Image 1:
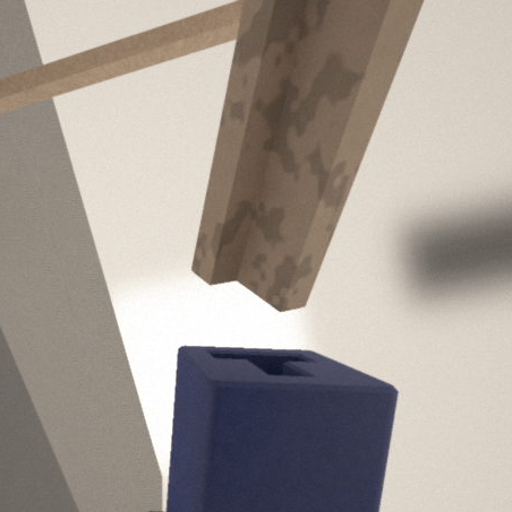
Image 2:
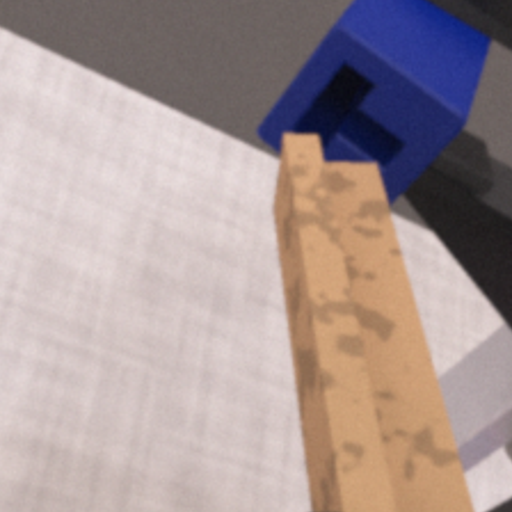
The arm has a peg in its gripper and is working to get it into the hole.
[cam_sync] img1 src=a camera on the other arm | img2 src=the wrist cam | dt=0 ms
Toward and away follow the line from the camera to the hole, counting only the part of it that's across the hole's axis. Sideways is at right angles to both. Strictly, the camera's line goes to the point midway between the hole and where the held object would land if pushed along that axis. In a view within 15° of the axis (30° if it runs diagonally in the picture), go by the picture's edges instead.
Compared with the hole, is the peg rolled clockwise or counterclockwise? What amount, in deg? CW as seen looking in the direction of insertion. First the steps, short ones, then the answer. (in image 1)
Across its tip, its midline runs from (227, 267) to (291, 313)
Matched to the hole, that would run from (245, 267) to (271, 314)
So it's rolled about 26° counterclockwise
Answer: Counterclockwise, 26 deg

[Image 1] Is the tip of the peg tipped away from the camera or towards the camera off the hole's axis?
Away

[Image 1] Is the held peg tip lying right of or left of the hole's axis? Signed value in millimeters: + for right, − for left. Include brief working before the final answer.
Tip at (257, 288), hole at (270, 362)
Gap along the axis ≈ 6.9 mm
Pushed straight in, it lands at (250, 361)
Its miss has a component of 20.2 px left
Scale that way ≈ 11.09 px/mm
Offset = 20.2 / 11.09 = 1.8 mm
Answer: -1.8

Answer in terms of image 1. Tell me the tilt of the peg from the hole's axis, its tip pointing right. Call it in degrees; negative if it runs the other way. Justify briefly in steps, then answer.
Tip at (257, 288)
10 mm back along its center line: (290, 177)
If it were straight, that would be at (268, 175)
The difference has a component of 22.7 px right
At about 12.68 px/mm, that's 22.7 / 12.68 = 1.8 mm
Its back end leans asin(1.8 / 10) = 10° that way, so its tip points left
Answer: -10

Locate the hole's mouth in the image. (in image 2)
(355, 128)

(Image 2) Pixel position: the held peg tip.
(325, 171)

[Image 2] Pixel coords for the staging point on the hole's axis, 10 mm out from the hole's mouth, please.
(329, 173)

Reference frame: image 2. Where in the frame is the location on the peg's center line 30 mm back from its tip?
(385, 460)

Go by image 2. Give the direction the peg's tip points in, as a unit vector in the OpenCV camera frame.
[-0.02, -0.64, 0.77]

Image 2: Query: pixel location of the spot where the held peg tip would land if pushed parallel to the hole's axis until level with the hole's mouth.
(343, 140)
